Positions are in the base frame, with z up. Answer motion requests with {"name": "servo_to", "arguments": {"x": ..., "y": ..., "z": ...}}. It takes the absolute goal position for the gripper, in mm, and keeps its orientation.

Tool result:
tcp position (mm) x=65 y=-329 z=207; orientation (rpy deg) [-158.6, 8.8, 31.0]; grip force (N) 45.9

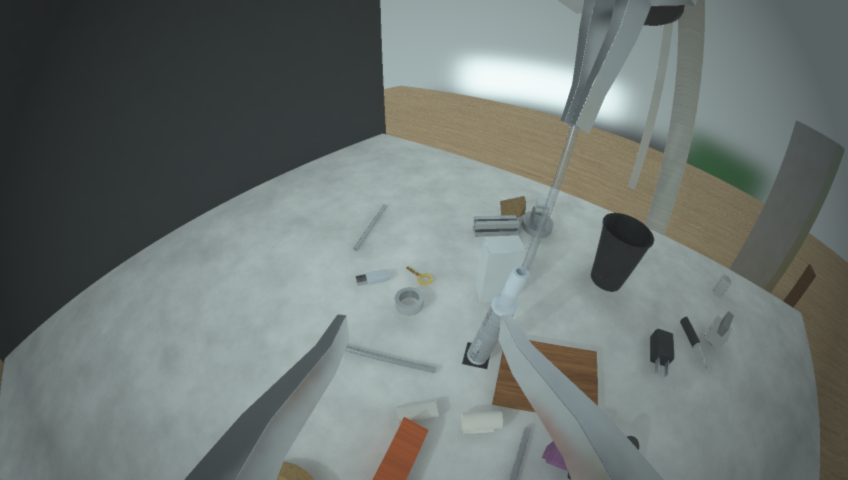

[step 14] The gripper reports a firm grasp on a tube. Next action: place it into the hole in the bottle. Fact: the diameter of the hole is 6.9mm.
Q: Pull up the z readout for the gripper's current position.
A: 207 mm
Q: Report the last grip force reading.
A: 45.9 N
